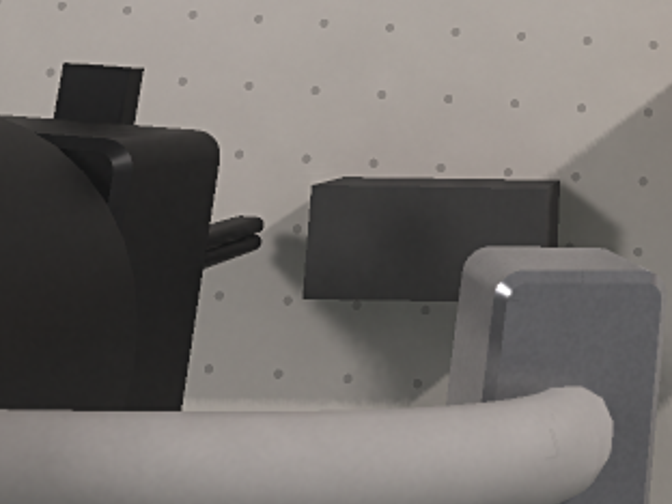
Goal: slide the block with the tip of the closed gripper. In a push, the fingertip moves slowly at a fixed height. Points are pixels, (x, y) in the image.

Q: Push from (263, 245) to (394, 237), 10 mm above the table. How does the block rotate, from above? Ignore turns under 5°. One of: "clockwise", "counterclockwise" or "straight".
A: straight
